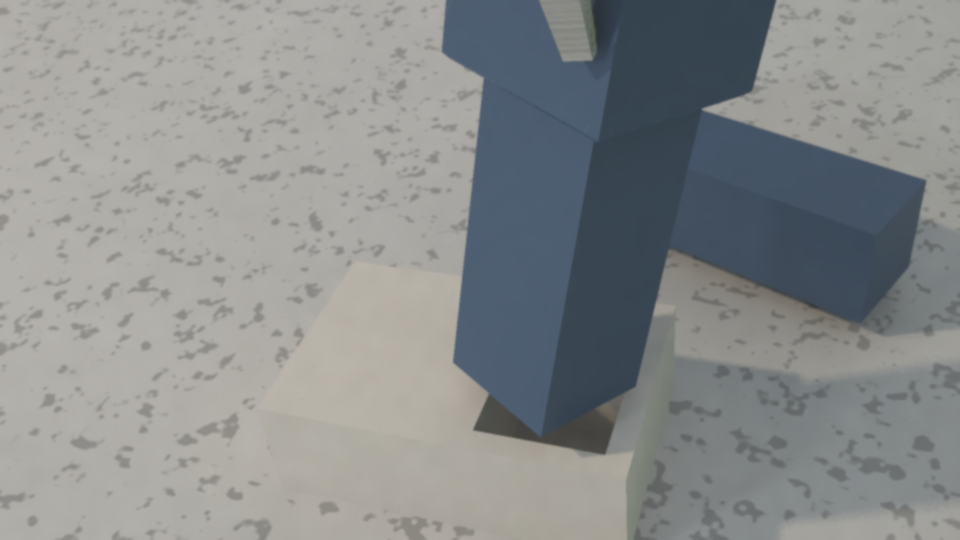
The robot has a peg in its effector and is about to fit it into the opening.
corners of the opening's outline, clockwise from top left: (512, 340), (635, 359), (605, 455), (472, 430)
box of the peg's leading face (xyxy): [452, 320, 635, 437]
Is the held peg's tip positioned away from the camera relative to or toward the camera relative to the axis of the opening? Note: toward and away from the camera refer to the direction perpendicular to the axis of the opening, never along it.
away
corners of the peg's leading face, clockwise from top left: (452, 362), (547, 320), (635, 386), (540, 437)
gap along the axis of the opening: 5.2 mm
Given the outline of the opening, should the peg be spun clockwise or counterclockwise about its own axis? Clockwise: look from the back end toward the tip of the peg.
counterclockwise
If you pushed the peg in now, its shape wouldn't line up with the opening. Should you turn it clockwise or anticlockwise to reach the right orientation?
Turn it anticlockwise.
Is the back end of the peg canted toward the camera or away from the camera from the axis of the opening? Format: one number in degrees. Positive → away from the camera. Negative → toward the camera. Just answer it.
4.7
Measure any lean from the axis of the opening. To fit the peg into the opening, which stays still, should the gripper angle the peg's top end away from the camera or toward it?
Angle the top end 4.7 degrees toward the camera.
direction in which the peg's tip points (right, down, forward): [-0.10, 0.83, 0.55]
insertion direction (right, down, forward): [0.10, 0.78, 0.62]
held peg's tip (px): (544, 374)
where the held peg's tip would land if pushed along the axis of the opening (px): (545, 390)
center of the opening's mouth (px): (555, 394)
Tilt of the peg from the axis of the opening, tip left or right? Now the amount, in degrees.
left, 11.2°
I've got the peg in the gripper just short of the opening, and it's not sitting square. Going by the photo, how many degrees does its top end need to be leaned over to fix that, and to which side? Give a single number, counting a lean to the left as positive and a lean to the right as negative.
11.2°
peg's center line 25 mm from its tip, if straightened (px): (537, 288)
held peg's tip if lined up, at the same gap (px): (554, 377)
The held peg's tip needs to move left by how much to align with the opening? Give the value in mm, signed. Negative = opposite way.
-2.3
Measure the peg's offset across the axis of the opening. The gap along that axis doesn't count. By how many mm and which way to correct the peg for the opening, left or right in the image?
2.3 mm right
